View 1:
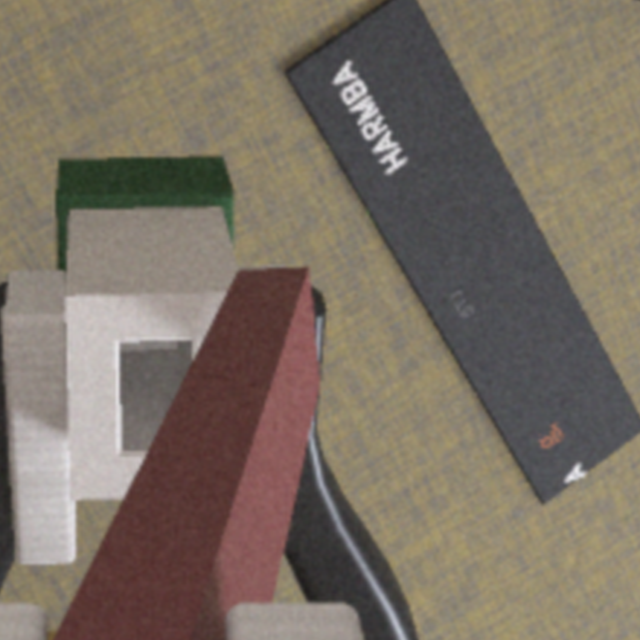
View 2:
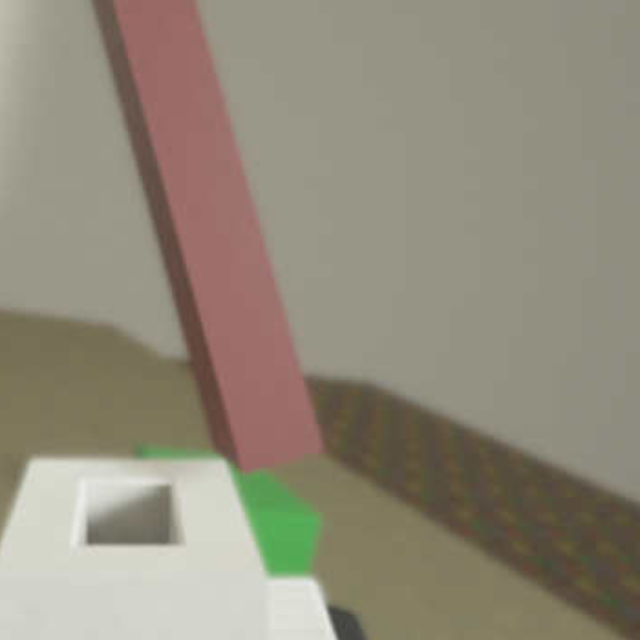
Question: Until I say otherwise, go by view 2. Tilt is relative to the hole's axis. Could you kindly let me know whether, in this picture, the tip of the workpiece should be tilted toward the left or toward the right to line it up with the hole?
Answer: The tip should be tilted toward the left.

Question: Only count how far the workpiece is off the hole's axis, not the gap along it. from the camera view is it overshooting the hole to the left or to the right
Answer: to the right

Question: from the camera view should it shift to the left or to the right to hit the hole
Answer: to the left

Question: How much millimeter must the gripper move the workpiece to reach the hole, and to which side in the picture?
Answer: 10.6 mm to the left

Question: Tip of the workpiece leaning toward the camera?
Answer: Yes

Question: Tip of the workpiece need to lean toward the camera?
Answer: No

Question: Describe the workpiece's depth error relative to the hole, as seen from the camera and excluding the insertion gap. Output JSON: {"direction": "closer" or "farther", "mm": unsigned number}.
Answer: {"direction": "farther", "mm": 9.0}

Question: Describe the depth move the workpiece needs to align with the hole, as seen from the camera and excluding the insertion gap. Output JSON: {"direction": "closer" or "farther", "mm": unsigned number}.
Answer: {"direction": "closer", "mm": 9.0}
